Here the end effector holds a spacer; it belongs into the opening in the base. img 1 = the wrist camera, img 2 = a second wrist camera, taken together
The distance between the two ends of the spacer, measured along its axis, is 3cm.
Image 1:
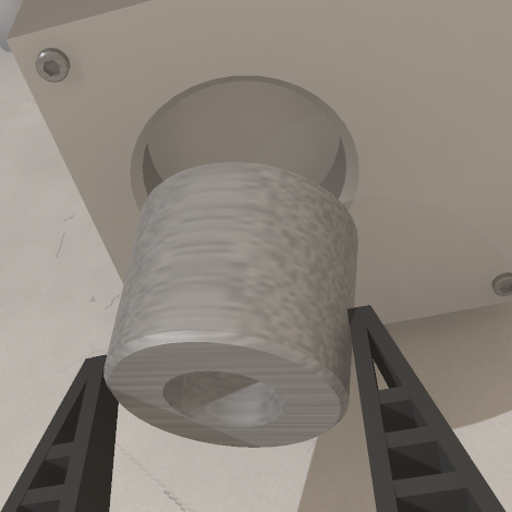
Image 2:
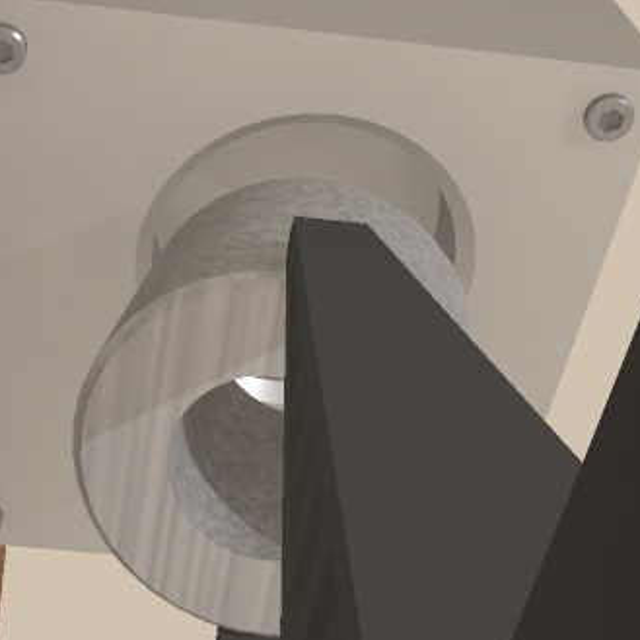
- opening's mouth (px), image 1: [244, 180]
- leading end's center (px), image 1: [248, 237]
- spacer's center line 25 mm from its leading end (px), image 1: [228, 370]
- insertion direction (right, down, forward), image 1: [0.00, -0.69, 0.72]
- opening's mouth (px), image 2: [304, 270]
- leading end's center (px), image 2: [301, 338]
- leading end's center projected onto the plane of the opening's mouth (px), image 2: [292, 269]
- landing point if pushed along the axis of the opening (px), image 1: [246, 187]
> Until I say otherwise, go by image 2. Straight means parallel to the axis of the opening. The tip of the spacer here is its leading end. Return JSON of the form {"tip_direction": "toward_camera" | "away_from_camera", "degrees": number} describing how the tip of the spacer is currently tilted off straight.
{"tip_direction": "away_from_camera", "degrees": 14}
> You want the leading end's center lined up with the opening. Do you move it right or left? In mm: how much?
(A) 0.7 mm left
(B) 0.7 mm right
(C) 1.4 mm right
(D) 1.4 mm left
C
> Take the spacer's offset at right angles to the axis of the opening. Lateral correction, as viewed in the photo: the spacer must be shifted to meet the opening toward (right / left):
Right
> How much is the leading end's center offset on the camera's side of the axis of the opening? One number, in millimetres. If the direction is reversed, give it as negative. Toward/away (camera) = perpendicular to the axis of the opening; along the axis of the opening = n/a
+0.4
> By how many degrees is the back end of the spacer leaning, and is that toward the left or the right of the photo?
8°, toward the left.
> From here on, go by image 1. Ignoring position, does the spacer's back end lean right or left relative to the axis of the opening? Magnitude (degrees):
left, 8°
